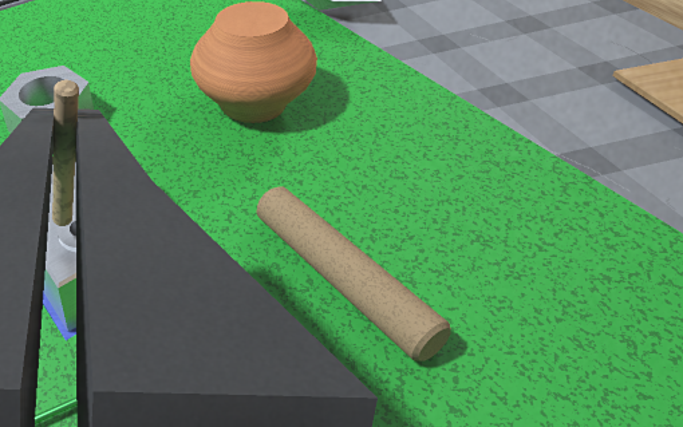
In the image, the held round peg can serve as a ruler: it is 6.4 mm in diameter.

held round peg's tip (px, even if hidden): (62, 219)
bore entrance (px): (79, 228)
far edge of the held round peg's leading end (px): (61, 213)
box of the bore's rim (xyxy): [69, 219, 89, 236]
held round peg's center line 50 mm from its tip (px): (66, 105)
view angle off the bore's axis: 35°
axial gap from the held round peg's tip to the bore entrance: 7.4 mm
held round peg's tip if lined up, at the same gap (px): (77, 214)
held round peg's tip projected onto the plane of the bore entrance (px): (64, 233)
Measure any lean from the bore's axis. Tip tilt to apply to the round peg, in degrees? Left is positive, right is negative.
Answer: -8°
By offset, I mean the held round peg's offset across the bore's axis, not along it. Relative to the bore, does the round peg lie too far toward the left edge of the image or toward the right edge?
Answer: It lies too far toward the left edge.
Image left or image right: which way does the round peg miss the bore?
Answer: Image left
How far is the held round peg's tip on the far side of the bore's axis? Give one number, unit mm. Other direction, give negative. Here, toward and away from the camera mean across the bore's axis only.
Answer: -0.9
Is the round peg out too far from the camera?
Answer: No
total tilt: 8°
